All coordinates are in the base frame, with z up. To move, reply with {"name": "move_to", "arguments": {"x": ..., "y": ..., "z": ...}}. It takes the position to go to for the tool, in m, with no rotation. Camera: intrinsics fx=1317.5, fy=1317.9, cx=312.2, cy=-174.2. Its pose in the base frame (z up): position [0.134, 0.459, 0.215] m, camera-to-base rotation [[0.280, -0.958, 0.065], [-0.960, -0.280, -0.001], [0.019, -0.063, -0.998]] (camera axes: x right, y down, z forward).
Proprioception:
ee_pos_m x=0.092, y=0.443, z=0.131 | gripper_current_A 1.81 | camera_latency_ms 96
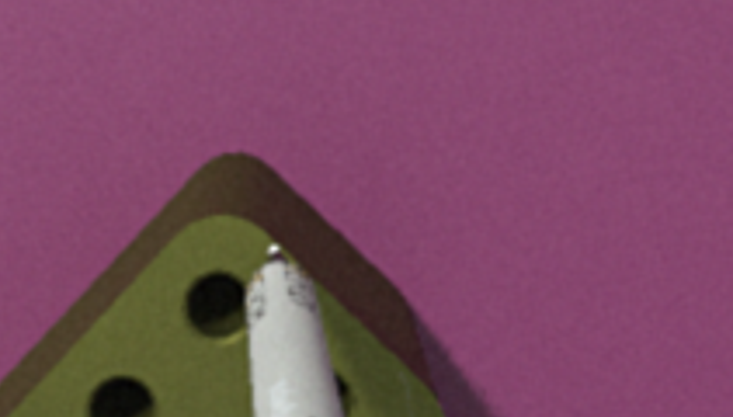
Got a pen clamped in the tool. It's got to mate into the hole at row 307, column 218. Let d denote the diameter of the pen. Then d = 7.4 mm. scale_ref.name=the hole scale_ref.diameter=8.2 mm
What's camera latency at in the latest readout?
96 ms
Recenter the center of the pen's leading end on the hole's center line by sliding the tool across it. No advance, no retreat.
{"name": "move_to", "arguments": {"x": 0.082, "y": 0.447, "z": 0.131}}
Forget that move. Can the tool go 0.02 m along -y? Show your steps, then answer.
Now at x=0.092, y=0.443, z=0.131
Move by x=0.000, y=-0.020, z=0.000
x: 0.092 + 0.000 = 0.092
y: 0.443 - 0.020 = 0.423
z: 0.131 + 0.000 = 0.131
So: {"name": "move_to", "arguments": {"x": 0.092, "y": 0.423, "z": 0.131}}
